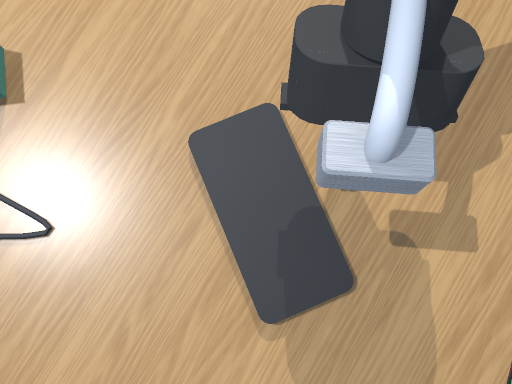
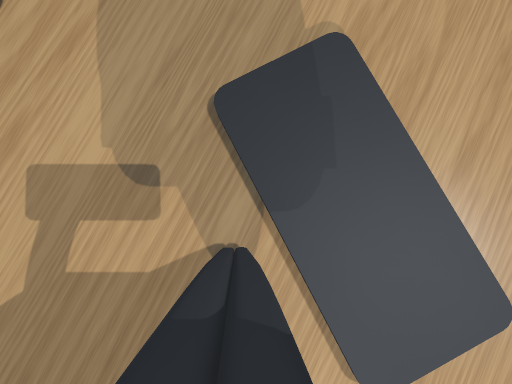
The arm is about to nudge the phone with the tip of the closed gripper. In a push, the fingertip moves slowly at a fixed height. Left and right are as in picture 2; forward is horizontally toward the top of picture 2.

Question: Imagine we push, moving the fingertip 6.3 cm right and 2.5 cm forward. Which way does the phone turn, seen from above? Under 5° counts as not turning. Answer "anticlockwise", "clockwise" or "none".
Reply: anticlockwise

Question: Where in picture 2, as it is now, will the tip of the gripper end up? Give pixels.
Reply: (378, 204)

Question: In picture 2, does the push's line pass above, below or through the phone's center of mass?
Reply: Below it
